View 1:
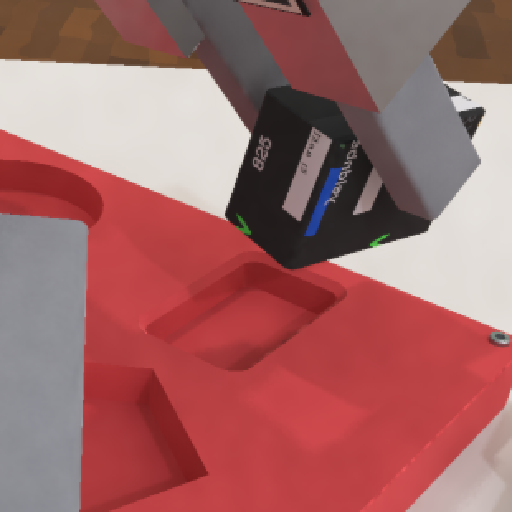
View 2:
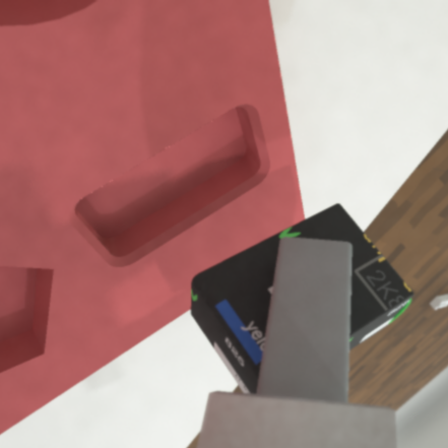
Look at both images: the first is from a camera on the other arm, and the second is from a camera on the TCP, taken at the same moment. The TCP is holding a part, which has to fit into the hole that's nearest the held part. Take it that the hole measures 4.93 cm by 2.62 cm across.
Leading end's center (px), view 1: (327, 223)
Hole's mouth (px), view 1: (245, 306)
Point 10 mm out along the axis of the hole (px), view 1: (251, 270)
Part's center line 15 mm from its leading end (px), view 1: (350, 167)
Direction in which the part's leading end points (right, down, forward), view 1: [-0.14, 0.76, 0.63]
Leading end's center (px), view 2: (265, 258)
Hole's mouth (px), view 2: (180, 191)
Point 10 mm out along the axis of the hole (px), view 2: (199, 216)
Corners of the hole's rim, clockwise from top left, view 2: (71, 212), (249, 105), (266, 174), (120, 266)
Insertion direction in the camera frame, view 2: [-0.57, -0.72, 0.39]
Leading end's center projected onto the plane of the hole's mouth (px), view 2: (219, 200)
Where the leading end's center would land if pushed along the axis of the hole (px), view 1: (307, 311)
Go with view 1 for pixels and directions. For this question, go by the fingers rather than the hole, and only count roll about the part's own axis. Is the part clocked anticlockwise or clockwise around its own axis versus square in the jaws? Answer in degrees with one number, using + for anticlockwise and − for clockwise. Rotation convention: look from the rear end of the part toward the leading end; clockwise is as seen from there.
0
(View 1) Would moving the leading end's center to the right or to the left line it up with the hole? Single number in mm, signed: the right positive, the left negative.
-14.4
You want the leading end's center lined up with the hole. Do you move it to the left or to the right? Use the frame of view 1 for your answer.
Left
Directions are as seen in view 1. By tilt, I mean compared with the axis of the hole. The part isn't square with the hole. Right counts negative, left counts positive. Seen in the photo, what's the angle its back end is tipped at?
-8°
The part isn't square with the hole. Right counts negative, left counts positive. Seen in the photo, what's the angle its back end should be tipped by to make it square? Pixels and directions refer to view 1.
8°
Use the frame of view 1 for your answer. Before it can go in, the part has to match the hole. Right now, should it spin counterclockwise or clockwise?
counterclockwise
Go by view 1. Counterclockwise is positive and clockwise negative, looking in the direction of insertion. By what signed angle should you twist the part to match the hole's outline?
+15°
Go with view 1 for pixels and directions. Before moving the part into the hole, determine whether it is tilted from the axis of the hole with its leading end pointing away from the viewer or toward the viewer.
Away
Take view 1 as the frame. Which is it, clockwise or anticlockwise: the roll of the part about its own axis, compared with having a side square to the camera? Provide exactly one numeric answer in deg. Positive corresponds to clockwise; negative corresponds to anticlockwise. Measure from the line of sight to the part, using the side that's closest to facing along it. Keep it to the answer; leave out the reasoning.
+34
